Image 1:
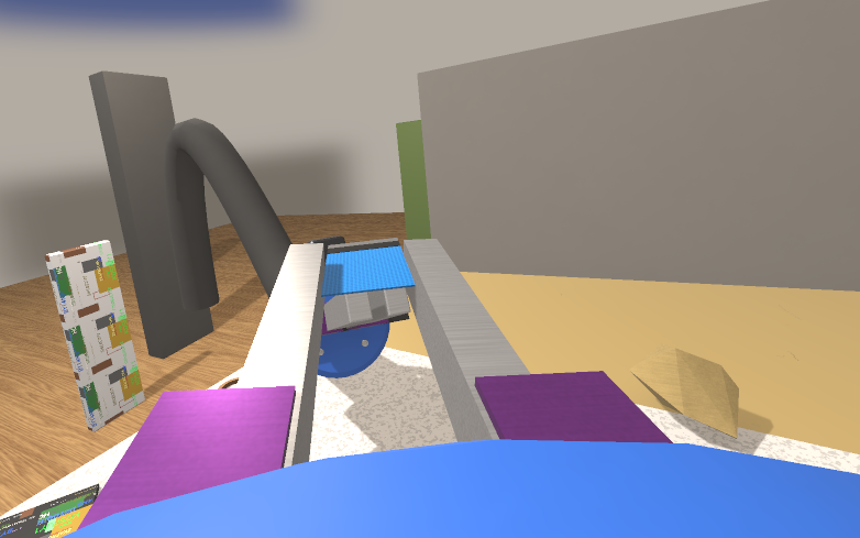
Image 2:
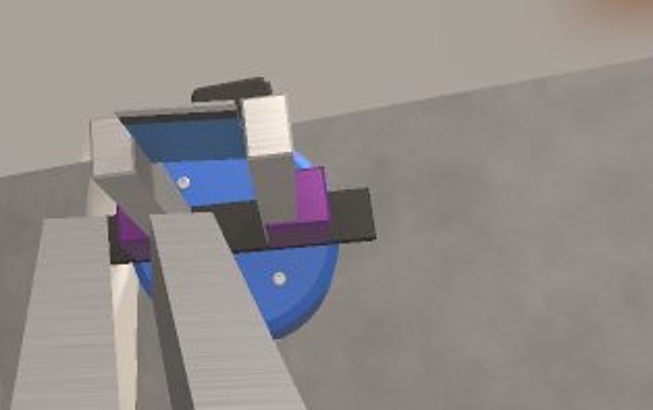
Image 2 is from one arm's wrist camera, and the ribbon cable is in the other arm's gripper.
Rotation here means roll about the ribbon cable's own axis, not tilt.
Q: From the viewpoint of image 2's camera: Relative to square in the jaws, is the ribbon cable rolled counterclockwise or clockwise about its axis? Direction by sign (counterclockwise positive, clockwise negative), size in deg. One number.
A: -5
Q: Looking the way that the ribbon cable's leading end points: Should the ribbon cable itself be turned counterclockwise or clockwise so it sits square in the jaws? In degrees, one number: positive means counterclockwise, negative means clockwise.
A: -5
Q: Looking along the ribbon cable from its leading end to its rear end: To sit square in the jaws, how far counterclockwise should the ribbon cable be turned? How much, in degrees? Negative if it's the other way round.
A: 5
